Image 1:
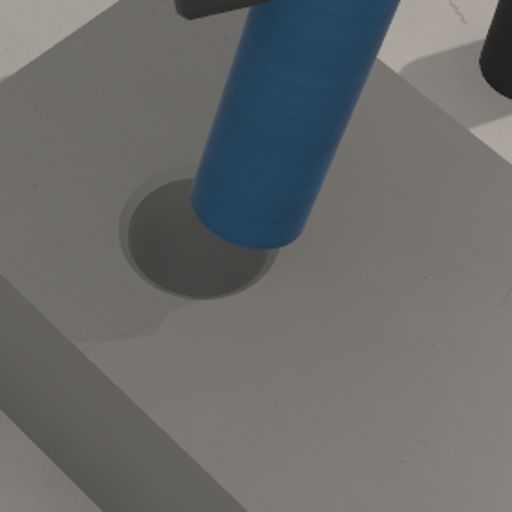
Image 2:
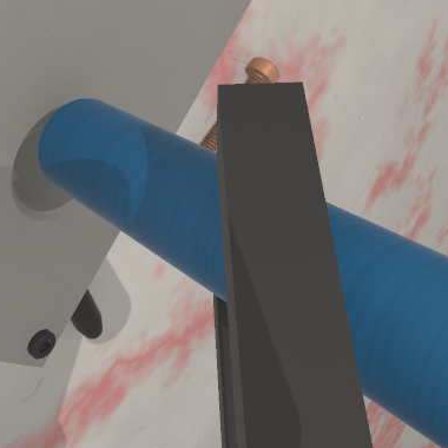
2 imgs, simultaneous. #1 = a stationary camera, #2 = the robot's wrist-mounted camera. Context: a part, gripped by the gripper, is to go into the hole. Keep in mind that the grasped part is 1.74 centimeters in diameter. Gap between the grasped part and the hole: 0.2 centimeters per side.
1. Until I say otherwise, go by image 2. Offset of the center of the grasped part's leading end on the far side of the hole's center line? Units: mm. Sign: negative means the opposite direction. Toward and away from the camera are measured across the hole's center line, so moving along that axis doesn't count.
-5.0

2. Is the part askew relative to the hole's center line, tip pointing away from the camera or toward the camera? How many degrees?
away, 15 deg

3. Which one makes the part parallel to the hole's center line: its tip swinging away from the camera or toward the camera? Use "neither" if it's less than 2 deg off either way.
toward

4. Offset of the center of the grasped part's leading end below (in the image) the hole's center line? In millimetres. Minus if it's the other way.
-4.4
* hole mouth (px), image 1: [199, 230]
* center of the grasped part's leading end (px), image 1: [248, 205]
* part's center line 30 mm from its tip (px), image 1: [312, 34]
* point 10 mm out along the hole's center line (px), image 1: [204, 189]
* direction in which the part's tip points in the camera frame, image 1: [-0.20, 0.56, 0.80]
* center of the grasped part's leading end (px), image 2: [82, 145]
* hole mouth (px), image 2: [63, 162]
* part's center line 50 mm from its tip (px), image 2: [274, 252]
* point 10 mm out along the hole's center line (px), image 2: [99, 184]
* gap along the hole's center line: 6.2 mm
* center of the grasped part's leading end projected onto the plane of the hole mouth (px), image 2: [60, 133]
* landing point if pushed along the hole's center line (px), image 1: [244, 231]

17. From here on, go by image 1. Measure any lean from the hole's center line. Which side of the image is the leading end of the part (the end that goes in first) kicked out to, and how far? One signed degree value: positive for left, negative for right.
9°

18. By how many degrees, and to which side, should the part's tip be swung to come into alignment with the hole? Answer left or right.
9 degrees, right
